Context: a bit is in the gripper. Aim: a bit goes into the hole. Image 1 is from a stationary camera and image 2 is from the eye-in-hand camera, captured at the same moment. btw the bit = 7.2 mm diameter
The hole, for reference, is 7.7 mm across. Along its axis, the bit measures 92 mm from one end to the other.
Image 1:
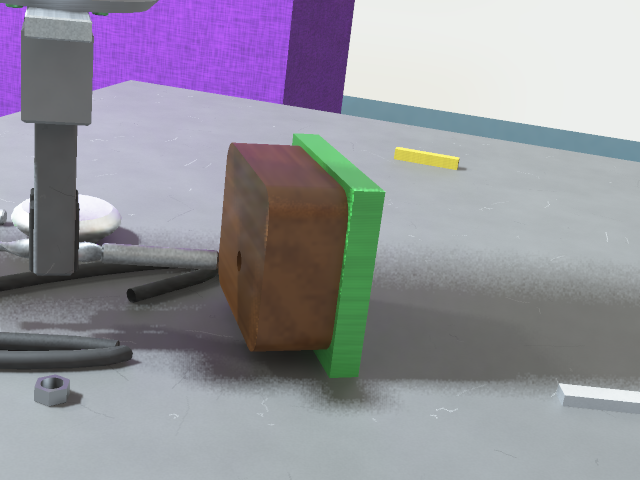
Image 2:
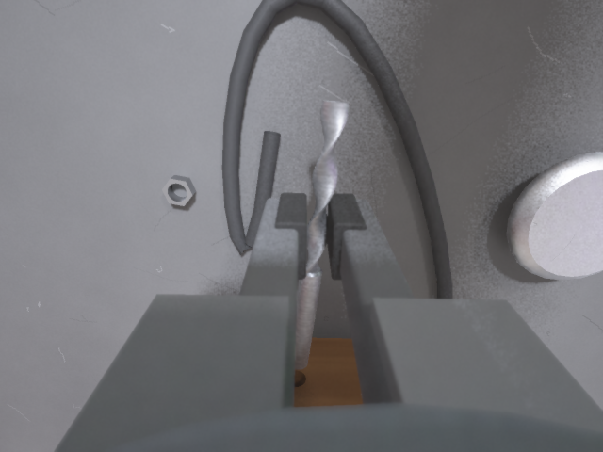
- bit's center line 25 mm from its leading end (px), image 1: [148, 255]
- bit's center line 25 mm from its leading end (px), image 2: [305, 309]
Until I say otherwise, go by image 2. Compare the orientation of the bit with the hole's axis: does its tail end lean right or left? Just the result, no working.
right
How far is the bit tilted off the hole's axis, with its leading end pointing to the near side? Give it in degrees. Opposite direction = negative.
-1
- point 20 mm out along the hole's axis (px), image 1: [184, 260]
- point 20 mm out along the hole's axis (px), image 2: [296, 337]
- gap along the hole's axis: 7.7 mm
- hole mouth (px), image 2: [295, 378]
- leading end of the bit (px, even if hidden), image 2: [297, 363]
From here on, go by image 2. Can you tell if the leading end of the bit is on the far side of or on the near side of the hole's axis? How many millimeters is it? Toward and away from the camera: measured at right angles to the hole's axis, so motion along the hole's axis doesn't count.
0.0 mm
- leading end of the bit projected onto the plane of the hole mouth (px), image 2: [297, 378]
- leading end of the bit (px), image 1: [218, 260]
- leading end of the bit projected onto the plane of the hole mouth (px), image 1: [238, 260]
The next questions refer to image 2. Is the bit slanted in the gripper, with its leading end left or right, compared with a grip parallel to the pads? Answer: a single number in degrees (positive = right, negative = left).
-6
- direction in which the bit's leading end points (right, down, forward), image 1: [0.97, 0.07, 0.22]
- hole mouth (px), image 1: [239, 261]
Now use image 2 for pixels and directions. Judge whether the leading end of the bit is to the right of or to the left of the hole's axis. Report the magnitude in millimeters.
0.6 mm right
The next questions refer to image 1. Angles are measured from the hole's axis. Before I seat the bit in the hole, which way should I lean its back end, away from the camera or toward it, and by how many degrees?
Toward the camera, by 5 degrees.
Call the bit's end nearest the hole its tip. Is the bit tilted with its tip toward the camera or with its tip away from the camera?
It's tilted 5° with its tip toward the camera.
